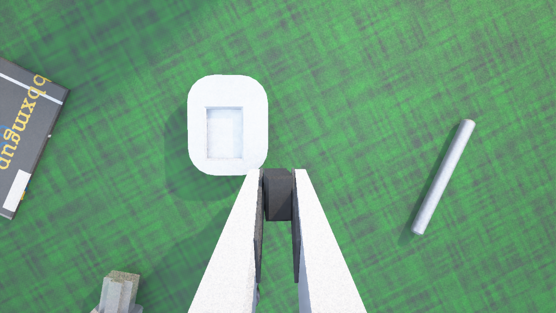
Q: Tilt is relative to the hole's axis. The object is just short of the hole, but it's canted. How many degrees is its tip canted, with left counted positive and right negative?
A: +3°
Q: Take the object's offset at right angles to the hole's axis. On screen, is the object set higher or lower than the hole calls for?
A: lower
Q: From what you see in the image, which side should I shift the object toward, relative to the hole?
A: The left
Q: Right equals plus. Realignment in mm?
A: -20.0 mm
